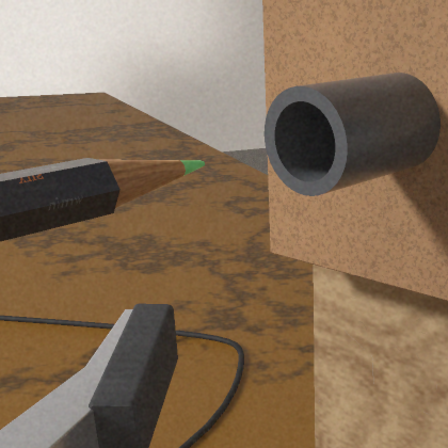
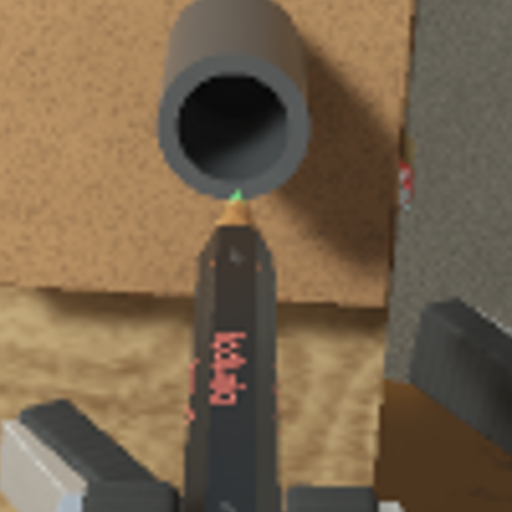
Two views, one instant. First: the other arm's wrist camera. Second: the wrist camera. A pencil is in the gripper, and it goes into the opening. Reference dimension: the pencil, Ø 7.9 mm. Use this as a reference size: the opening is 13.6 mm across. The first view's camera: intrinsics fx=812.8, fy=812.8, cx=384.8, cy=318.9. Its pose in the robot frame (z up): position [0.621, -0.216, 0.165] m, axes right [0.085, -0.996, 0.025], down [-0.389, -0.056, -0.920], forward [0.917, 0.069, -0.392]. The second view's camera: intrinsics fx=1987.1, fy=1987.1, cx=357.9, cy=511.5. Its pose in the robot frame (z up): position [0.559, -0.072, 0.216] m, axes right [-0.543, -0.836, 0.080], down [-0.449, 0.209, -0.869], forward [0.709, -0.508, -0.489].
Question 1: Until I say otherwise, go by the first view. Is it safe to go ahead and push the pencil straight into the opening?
Yes. It's lined up and straight, so push it straight in.
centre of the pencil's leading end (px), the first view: [202, 163]
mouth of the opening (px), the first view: [304, 142]
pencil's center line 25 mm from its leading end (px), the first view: [53, 195]
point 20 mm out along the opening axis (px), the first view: [218, 160]
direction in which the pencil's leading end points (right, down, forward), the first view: [0.58, -0.31, 0.76]
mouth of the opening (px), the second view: [233, 128]
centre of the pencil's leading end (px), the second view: [237, 195]
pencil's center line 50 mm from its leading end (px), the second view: [233, 395]
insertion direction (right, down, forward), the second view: [-0.05, -0.49, 0.87]
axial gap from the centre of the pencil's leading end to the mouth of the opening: 24 mm
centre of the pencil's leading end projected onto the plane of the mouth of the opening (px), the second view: [239, 126]
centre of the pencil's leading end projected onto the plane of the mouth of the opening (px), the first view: [307, 140]
